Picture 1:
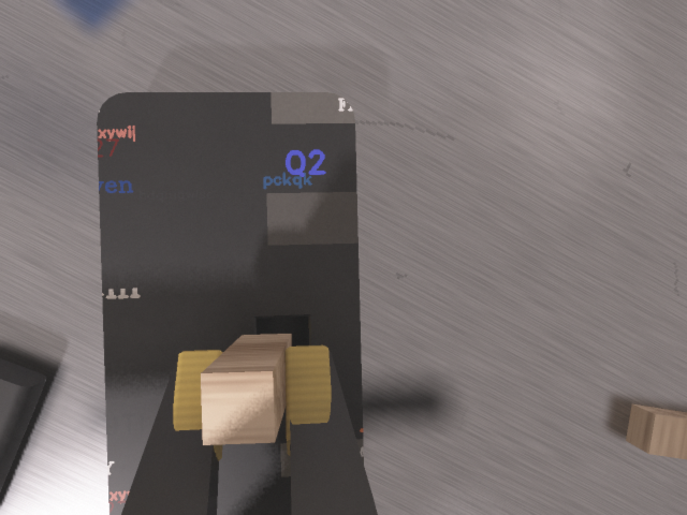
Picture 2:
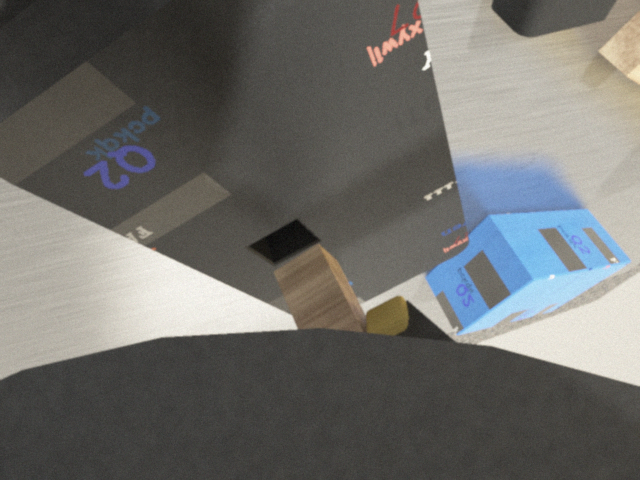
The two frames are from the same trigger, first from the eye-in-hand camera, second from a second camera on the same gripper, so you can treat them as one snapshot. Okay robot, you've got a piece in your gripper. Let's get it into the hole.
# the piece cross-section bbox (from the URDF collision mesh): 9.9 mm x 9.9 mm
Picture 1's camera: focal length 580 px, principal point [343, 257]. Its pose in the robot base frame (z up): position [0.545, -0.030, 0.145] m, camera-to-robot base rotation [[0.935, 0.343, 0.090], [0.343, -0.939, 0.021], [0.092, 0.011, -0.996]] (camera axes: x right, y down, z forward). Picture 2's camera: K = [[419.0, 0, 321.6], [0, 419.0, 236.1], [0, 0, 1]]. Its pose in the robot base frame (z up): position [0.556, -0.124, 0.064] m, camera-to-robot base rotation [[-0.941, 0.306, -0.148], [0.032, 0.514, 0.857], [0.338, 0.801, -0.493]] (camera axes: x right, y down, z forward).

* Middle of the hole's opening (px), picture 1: [283, 343]
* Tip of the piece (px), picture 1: [267, 358]
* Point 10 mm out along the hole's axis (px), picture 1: [282, 351]
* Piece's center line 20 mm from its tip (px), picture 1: [254, 380]
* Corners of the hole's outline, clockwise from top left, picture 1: [255, 318], [308, 316], [310, 368], [257, 371]
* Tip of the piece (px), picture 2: [306, 266]
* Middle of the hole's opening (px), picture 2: [285, 244]
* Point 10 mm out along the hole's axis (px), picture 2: [300, 285]
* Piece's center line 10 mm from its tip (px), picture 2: [327, 310]
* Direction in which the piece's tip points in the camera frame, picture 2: [-0.40, -0.77, 0.50]
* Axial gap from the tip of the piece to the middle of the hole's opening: 0.0078 m
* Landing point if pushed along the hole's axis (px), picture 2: [294, 234]
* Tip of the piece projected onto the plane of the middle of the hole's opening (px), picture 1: [268, 352]

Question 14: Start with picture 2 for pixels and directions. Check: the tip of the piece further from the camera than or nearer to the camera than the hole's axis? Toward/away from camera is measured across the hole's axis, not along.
Nearer

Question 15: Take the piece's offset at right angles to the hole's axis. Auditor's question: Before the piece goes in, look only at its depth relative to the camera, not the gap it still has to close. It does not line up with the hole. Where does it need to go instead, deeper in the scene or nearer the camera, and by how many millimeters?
Deeper in the scene, 2.5 mm

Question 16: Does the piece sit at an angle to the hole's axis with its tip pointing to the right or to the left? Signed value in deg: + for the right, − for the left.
-4.0

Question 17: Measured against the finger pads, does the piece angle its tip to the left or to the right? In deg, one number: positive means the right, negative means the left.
-3.6

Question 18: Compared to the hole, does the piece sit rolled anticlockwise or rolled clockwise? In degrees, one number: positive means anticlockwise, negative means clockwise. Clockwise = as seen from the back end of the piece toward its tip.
0.2
